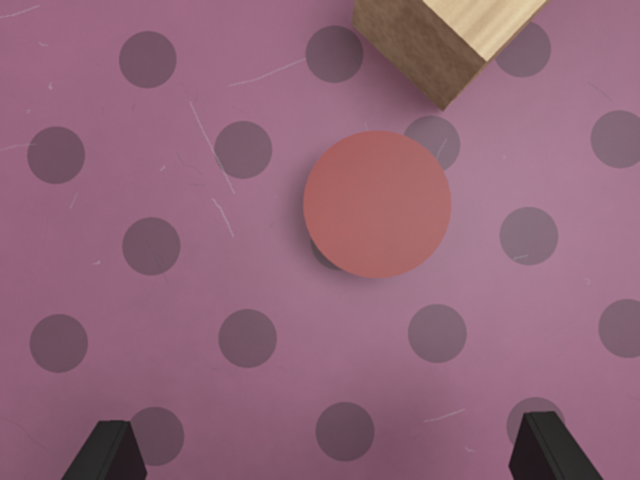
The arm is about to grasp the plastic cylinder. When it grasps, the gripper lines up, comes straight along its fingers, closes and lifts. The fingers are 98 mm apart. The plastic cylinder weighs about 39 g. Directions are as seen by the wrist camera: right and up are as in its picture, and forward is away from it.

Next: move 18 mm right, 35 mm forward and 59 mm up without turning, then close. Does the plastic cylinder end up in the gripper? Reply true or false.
false
